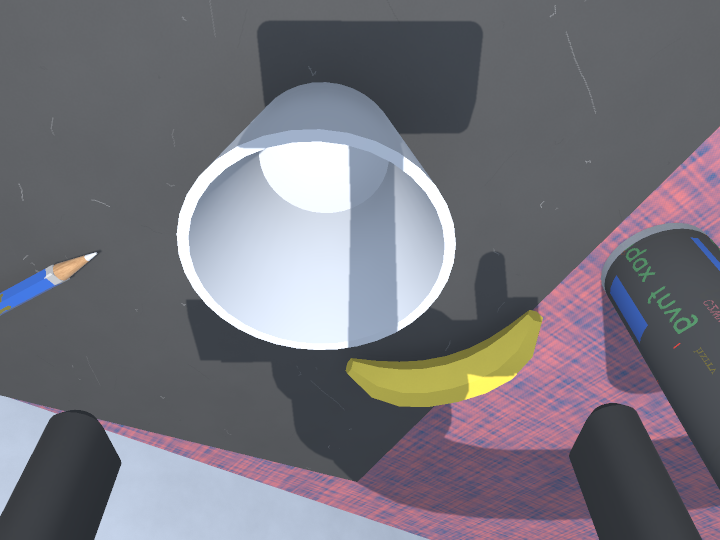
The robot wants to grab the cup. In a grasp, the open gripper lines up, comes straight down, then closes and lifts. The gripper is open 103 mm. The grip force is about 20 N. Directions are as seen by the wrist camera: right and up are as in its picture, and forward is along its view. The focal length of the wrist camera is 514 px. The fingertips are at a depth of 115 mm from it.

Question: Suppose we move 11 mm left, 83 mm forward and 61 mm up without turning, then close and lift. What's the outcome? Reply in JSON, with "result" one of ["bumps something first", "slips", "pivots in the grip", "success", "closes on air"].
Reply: {"result": "success"}

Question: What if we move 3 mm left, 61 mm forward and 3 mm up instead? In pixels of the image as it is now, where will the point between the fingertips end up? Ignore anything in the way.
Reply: [344, 366]

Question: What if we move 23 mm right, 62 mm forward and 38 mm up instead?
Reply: [417, 266]

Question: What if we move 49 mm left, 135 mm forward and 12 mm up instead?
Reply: [253, 321]

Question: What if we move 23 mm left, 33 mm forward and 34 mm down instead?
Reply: [272, 514]

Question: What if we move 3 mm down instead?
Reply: [347, 444]

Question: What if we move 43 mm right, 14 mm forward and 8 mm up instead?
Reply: [520, 382]

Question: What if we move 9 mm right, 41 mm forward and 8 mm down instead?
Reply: [379, 417]
